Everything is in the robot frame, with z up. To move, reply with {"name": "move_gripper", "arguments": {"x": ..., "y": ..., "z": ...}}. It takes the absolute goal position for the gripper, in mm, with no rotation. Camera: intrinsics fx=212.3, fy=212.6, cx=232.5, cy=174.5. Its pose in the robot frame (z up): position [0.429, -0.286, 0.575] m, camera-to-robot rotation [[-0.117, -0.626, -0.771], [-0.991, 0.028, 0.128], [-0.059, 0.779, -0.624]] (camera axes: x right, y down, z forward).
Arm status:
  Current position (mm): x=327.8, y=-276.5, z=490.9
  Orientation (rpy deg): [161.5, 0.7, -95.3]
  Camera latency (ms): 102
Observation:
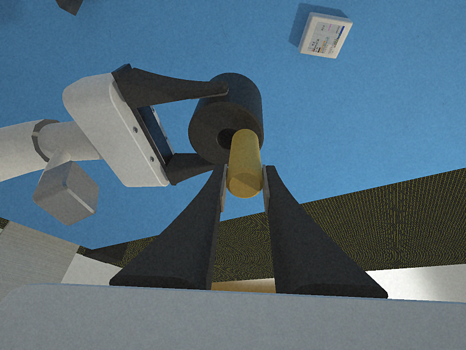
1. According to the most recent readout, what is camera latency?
102 ms

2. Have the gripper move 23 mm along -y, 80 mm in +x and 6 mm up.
{"name": "move_gripper", "arguments": {"x": 407.8, "y": -299.5, "z": 496.9}}

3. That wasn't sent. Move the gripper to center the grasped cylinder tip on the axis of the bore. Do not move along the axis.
{"name": "move_gripper", "arguments": {"x": 322.3, "y": -262.2, "z": 491.7}}
